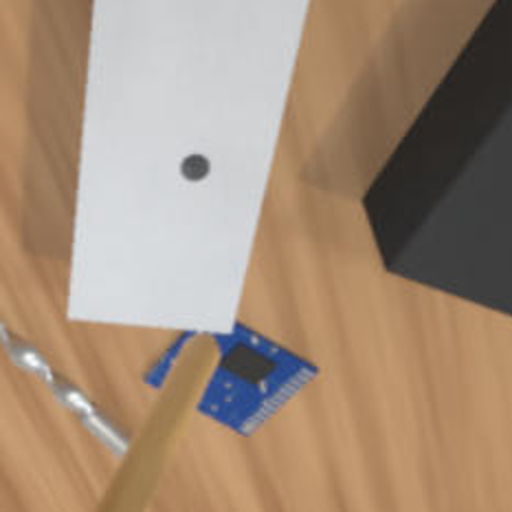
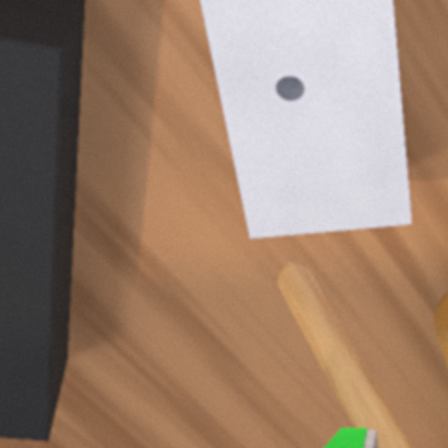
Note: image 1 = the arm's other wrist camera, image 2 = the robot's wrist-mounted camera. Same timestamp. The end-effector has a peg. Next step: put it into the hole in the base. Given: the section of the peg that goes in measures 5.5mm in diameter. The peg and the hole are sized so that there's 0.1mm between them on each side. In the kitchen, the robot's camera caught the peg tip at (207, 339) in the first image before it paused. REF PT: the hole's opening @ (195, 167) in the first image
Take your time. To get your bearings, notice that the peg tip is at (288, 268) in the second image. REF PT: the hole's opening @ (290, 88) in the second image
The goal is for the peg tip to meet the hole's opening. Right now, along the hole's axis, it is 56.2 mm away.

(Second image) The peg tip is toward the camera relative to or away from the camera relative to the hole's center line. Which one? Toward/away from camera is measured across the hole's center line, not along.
away

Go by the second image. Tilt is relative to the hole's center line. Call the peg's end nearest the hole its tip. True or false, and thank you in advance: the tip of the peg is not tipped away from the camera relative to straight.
False

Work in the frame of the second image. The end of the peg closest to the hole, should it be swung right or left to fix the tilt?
It should be swung right.

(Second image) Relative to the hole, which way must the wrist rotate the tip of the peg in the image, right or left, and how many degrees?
Right, 18 degrees
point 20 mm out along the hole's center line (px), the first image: (198, 220)
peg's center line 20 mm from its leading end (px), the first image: (164, 424)
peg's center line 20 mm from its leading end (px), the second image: (328, 340)
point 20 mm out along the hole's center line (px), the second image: (289, 142)
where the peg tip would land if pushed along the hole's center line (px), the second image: (291, 94)
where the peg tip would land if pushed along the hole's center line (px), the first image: (196, 161)

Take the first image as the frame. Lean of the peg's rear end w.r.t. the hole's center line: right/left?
left

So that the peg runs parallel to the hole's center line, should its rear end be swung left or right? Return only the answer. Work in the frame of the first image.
right
